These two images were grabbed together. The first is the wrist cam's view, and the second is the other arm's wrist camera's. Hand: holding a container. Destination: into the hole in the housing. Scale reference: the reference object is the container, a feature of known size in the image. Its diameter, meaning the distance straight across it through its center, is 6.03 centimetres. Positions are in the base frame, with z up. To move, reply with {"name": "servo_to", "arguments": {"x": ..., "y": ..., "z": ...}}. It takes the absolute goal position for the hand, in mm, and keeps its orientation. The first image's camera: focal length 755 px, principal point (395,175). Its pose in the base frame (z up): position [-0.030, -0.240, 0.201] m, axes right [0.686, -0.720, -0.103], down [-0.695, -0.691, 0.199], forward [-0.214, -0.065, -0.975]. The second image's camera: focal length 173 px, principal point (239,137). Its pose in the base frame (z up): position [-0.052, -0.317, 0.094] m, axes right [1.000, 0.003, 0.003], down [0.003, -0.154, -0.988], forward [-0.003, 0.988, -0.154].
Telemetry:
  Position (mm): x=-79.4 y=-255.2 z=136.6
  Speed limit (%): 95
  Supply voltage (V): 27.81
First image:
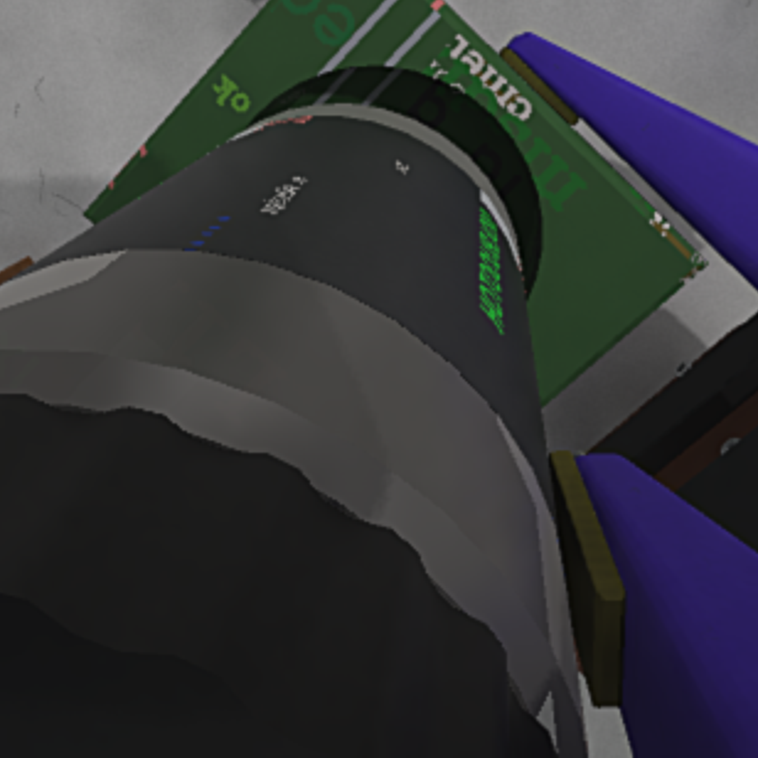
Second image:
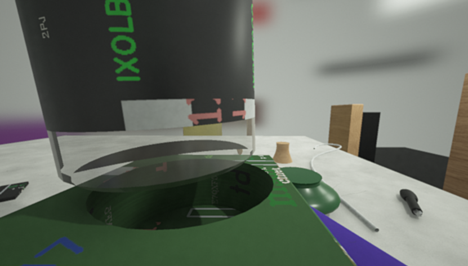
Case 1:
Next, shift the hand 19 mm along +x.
{"name": "servo_to", "arguments": {"x": -60.4, "y": -255.2, "z": 136.6}}
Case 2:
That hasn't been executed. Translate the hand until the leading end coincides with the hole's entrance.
{"name": "servo_to", "arguments": {"x": -73.4, "y": -254.7, "z": 127.4}}
